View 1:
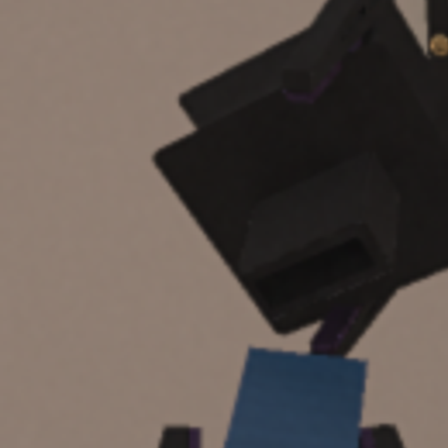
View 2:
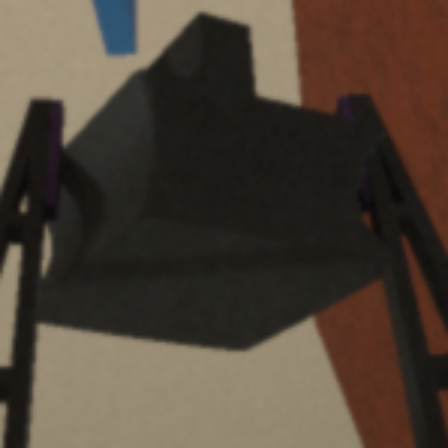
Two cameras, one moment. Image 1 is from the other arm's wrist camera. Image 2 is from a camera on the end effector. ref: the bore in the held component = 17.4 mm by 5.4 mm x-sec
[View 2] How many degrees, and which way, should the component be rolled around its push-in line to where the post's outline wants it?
34° counterclockwise.
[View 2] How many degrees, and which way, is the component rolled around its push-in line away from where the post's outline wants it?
34° clockwise.
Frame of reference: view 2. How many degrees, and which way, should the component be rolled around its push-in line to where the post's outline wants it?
34° counterclockwise.
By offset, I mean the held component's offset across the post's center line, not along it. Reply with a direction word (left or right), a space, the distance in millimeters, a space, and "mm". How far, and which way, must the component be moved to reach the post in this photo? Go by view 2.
left 12.2 mm
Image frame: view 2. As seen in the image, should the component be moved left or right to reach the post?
Left
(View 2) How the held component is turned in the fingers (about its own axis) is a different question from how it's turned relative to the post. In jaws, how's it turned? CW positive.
+26°
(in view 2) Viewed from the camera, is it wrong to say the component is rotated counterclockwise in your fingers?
Yes
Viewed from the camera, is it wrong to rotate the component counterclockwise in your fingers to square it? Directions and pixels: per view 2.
No
